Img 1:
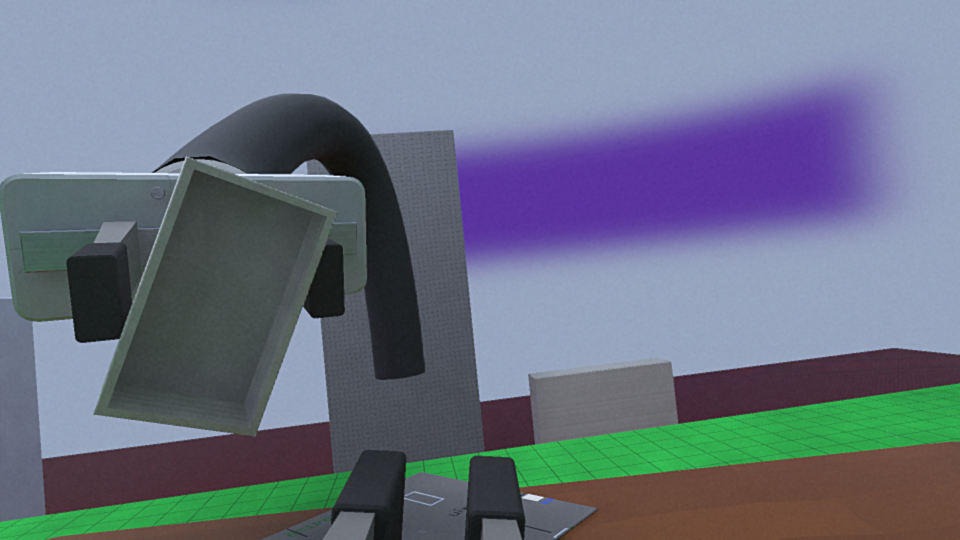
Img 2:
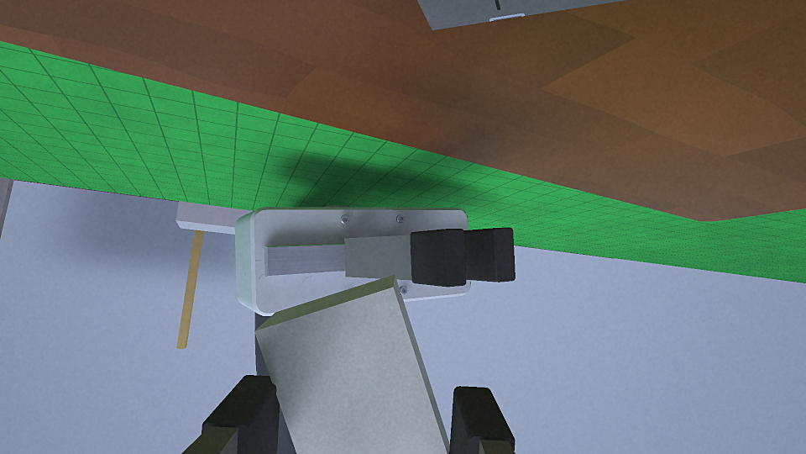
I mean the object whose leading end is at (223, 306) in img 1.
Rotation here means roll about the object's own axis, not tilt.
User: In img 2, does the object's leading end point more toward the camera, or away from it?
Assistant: Away
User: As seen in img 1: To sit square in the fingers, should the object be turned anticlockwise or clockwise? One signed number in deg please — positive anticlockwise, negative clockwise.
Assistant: 21
